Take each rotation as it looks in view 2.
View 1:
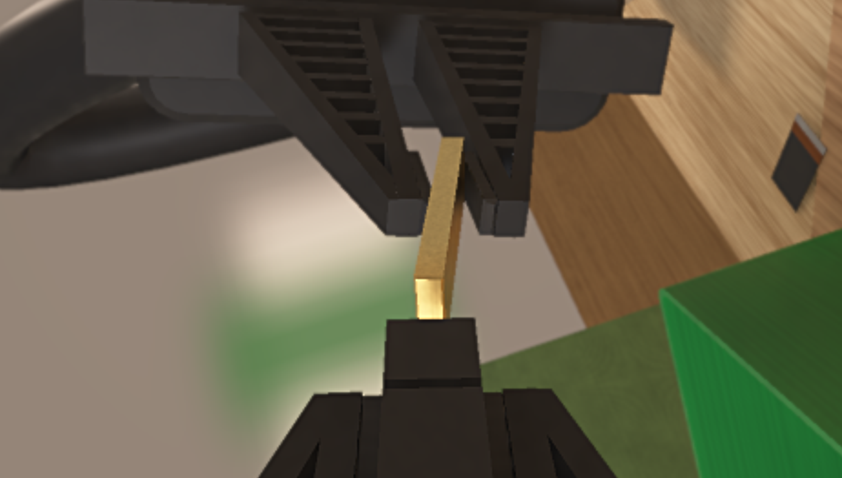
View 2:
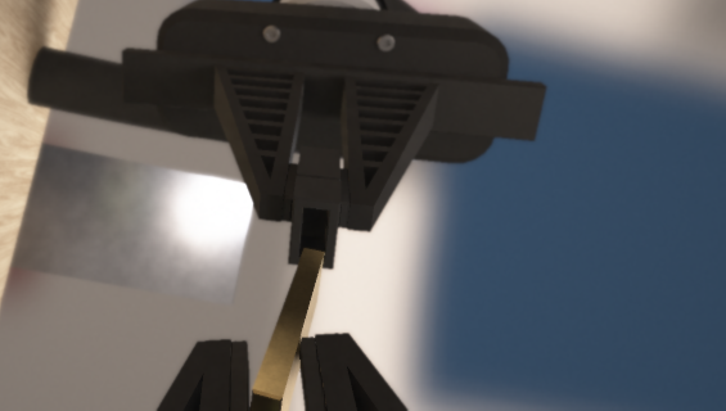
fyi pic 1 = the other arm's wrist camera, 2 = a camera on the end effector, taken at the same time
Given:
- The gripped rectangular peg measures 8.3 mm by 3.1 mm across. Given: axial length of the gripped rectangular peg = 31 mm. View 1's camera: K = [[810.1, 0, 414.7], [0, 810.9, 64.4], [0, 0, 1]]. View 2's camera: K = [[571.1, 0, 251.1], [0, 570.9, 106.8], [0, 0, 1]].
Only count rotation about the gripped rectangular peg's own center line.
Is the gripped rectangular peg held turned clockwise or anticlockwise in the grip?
clockwise

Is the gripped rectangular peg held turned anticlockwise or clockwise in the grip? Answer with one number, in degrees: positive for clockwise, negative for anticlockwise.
9.4
